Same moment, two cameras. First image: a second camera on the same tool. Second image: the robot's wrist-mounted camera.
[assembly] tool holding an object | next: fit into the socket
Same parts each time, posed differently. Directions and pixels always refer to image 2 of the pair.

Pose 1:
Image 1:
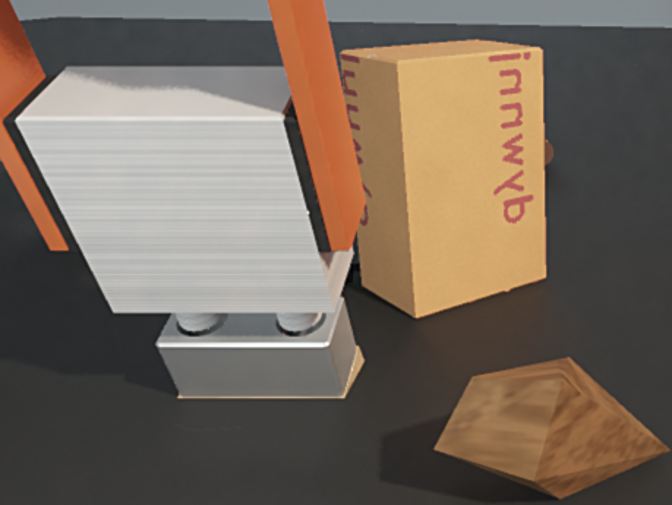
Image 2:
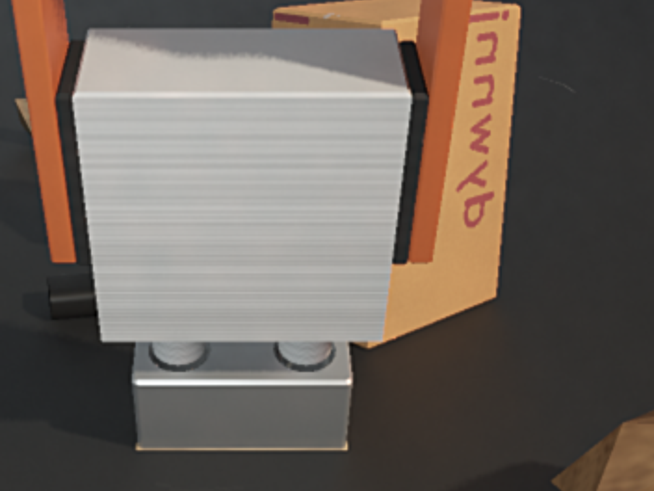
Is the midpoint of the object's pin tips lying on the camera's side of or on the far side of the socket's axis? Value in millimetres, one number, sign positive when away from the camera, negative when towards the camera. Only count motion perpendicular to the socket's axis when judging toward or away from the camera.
0.0
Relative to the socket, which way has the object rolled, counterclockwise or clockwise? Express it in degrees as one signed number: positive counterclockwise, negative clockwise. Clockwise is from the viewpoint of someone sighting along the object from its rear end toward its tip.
0.0
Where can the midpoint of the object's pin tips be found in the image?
(242, 348)
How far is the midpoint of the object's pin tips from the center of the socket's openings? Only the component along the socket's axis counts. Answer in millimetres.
0.1 mm

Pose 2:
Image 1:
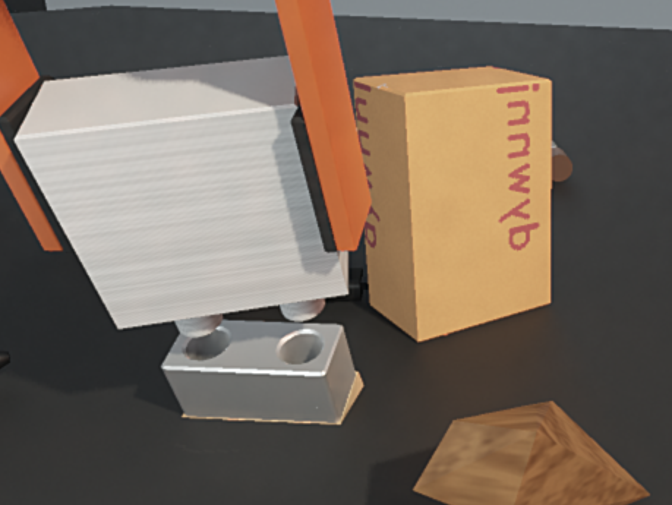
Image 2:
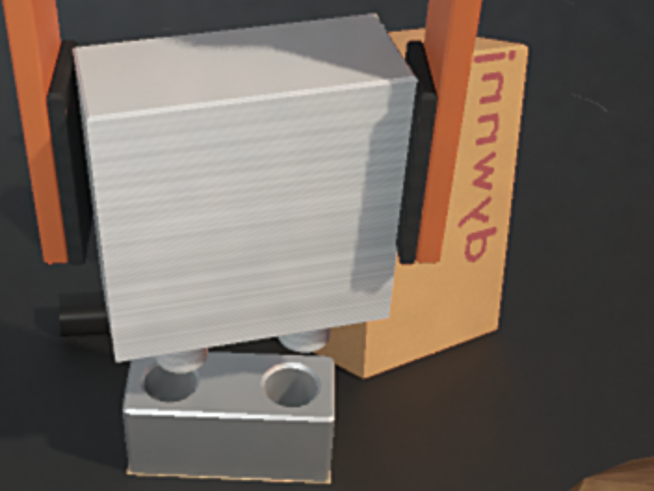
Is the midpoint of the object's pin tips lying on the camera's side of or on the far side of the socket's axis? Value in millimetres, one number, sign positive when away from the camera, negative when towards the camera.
0.1
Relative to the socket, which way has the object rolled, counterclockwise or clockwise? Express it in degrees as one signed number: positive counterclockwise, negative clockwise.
15.5
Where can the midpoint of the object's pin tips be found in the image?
(243, 345)
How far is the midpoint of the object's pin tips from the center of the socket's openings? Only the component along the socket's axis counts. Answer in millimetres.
7.6 mm

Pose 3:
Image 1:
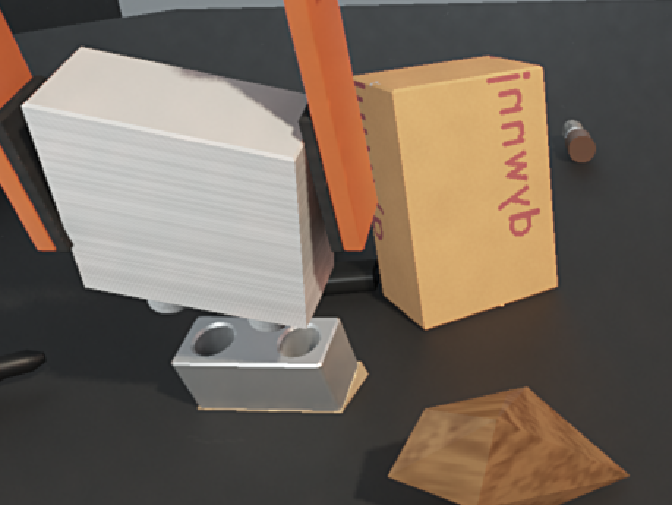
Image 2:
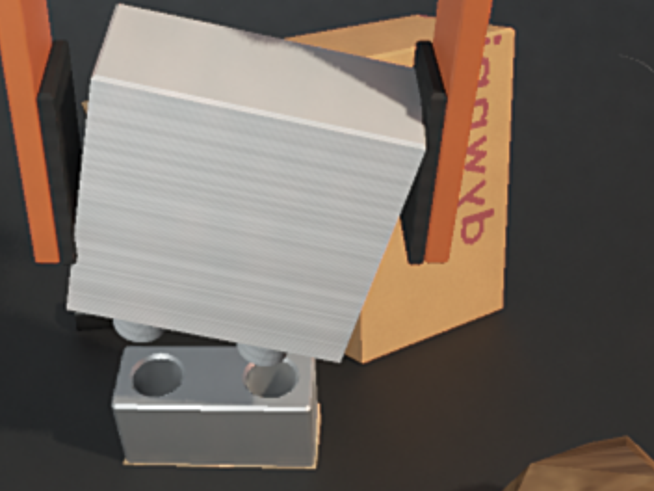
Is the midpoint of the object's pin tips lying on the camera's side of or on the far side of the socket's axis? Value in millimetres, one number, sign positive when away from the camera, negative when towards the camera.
-4.2
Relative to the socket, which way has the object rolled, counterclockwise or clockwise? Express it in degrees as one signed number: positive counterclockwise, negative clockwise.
0.0
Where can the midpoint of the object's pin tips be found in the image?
(200, 336)
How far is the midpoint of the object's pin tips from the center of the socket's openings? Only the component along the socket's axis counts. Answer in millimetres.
13.5 mm

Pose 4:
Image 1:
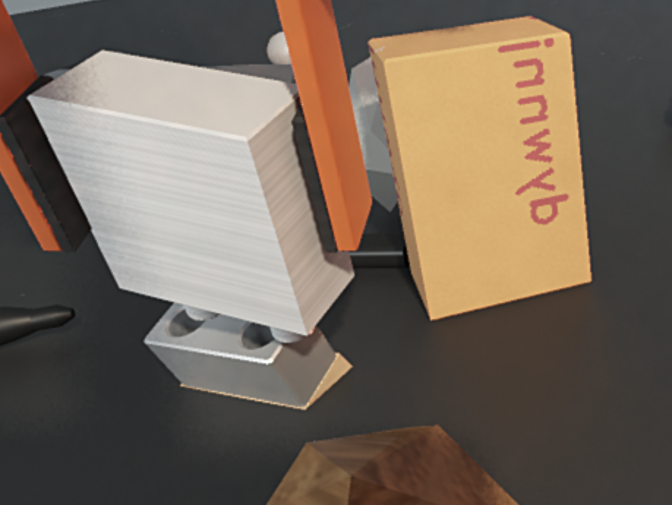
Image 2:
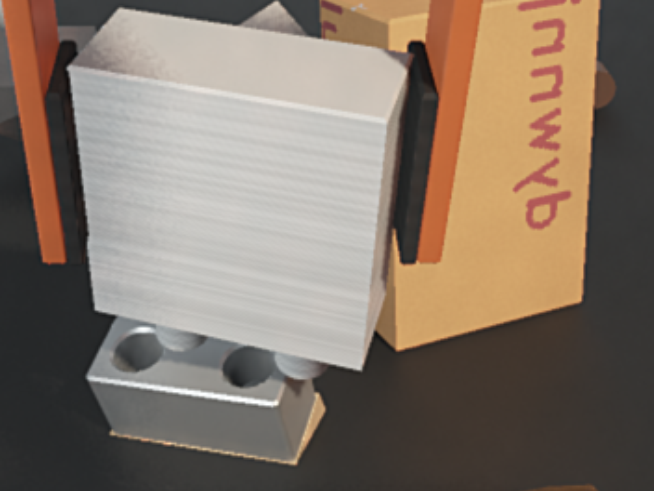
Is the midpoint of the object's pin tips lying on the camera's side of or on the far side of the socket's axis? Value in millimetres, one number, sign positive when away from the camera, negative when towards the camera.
-4.7
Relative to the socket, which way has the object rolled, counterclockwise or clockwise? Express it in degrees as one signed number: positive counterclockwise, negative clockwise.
1.1
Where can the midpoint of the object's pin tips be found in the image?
(241, 348)
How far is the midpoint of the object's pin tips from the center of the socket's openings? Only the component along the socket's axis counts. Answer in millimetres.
3.2 mm
